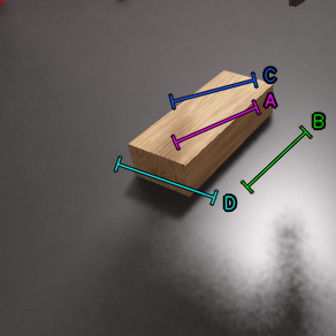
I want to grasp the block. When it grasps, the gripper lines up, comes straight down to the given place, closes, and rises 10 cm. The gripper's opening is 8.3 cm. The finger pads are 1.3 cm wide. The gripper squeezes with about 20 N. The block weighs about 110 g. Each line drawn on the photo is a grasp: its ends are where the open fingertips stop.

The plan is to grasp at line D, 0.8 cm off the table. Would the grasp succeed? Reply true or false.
true
